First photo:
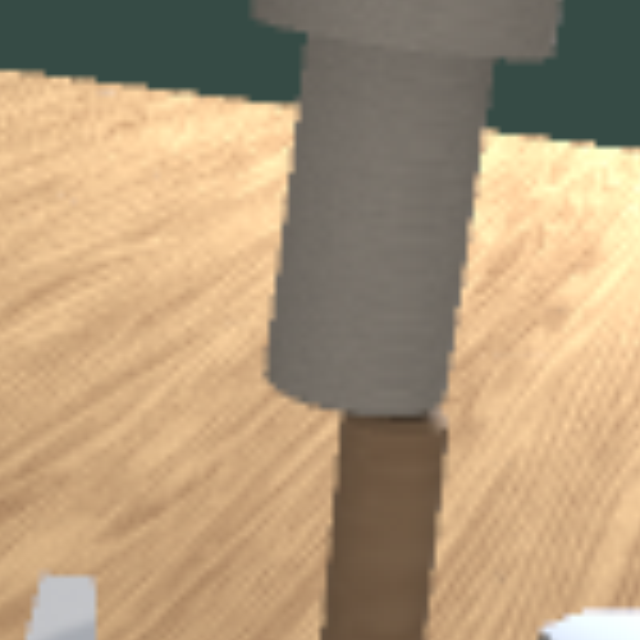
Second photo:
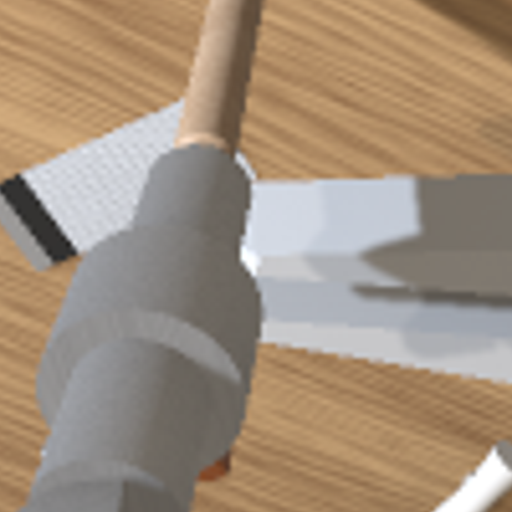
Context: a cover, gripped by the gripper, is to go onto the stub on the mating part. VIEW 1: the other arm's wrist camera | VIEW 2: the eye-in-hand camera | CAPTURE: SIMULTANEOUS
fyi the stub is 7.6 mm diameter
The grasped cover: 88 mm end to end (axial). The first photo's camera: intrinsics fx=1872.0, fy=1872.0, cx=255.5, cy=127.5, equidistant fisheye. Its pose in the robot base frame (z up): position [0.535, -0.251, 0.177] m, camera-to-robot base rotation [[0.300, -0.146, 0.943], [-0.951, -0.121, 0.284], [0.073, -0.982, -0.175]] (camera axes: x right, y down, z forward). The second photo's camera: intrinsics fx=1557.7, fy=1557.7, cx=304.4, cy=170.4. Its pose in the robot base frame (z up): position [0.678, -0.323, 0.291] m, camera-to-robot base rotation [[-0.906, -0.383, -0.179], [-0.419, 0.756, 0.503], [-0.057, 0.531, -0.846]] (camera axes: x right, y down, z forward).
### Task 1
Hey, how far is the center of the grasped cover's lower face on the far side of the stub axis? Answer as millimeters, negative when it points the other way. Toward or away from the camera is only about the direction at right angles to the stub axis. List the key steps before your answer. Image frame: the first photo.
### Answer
The first photo: leading end at (354, 389), stub at (396, 407)
The second photo: leading end at (199, 190), stub at (202, 163)
Let g be the gap along the axis, d the offset away from the first photo's camera, and s the offset to the right in the first photo
s ≈ -3.1 mm
In the first photo it looks 1.0 mm out along the axis: 0.95 g + 0.31 d = 1.0
In the second photo it looks 0.3 mm across the axis (right is positive): -1.0 d = 0.3
Solving: g = 1.2 mm, d = -0.3 mm
Answer: -0.3

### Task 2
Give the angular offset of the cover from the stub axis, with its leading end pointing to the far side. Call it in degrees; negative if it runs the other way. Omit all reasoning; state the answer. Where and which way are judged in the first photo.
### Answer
-2

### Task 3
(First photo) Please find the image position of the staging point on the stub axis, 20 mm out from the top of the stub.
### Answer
(423, 124)

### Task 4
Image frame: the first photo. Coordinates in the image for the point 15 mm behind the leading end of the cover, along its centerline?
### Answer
(383, 177)

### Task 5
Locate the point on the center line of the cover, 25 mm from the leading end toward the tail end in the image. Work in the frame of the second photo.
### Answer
(165, 308)

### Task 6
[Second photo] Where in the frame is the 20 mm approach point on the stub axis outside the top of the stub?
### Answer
(181, 261)

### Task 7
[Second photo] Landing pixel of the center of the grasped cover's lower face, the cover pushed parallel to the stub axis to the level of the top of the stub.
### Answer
(200, 185)

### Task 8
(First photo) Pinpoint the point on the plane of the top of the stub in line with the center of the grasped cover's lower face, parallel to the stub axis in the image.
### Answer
(352, 404)

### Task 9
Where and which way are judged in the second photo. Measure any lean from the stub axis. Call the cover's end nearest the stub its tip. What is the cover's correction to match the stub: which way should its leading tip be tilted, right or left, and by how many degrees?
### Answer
Left, 2 degrees

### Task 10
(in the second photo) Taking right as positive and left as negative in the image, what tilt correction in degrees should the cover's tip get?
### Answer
-2°
